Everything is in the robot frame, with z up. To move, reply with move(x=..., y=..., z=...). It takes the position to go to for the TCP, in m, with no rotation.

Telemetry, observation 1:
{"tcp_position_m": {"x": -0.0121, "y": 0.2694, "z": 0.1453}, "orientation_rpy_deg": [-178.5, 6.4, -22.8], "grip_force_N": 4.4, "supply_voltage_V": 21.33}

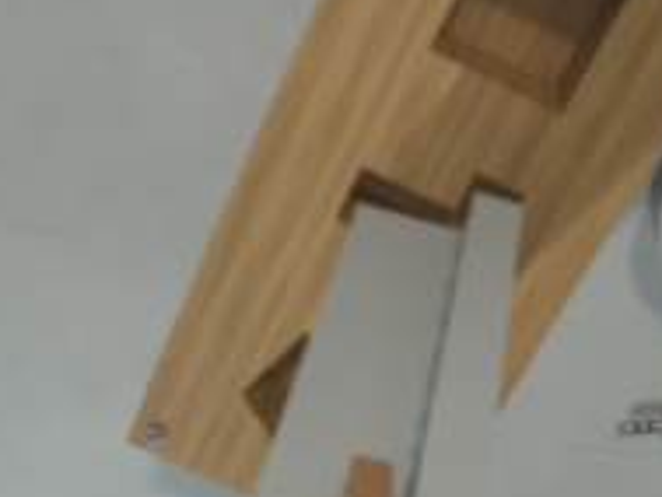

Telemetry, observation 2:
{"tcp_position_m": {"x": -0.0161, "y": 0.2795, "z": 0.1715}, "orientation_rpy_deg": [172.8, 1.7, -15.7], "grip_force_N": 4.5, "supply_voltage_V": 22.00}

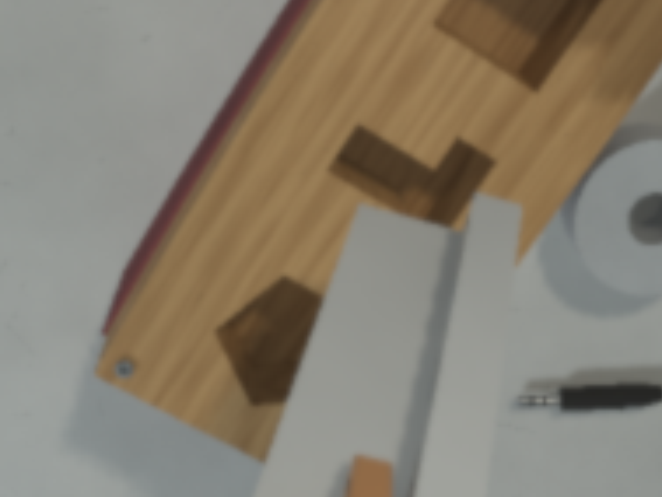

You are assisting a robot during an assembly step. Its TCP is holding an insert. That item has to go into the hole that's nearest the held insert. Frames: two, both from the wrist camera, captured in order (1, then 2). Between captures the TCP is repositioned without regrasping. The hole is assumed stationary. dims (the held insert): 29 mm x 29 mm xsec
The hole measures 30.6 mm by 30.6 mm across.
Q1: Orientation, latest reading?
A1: [172.8, 1.7, -15.7]

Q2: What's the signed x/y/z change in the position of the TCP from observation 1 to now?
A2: {"x": -0.0040, "y": 0.0101, "z": 0.0262}

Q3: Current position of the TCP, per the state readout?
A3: {"x": -0.0161, "y": 0.2795, "z": 0.1715}
